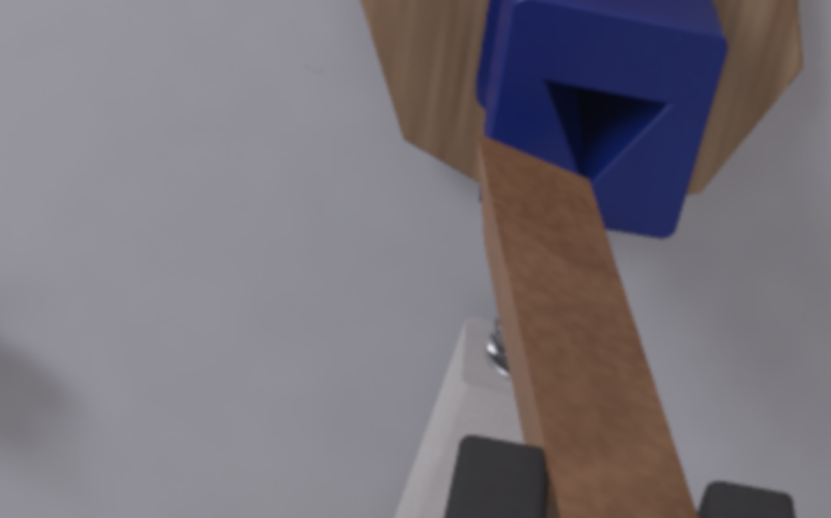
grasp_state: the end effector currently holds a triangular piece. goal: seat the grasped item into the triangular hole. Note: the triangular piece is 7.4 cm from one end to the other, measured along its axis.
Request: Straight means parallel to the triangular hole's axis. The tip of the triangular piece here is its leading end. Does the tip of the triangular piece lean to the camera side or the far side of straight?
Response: It leans to the camera side, by 6°.

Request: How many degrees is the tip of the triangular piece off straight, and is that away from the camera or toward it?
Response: 6°, toward the camera

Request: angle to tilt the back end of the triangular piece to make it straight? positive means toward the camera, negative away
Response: +6°

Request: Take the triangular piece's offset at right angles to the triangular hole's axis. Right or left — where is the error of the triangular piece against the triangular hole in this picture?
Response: Left

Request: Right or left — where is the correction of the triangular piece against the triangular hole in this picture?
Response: Right

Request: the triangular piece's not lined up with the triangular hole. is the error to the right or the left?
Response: to the left

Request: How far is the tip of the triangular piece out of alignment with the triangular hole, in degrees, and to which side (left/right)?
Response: 8 degrees, left

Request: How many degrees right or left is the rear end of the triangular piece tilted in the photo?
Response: 8° right.

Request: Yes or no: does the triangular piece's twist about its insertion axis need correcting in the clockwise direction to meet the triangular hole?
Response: No

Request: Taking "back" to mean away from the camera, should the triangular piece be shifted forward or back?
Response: forward
